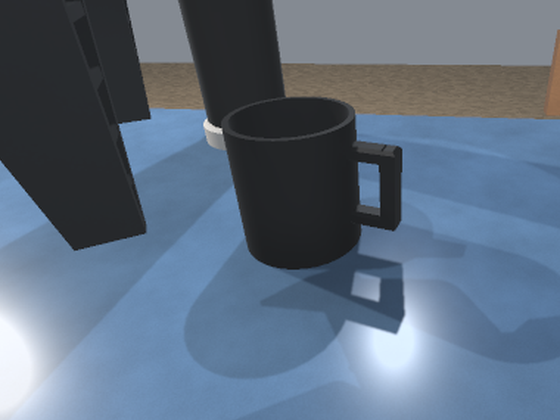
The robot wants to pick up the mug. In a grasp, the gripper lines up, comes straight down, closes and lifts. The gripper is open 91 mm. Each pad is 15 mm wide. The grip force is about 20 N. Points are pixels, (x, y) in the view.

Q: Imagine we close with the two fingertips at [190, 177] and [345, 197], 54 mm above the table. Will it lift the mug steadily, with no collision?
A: No
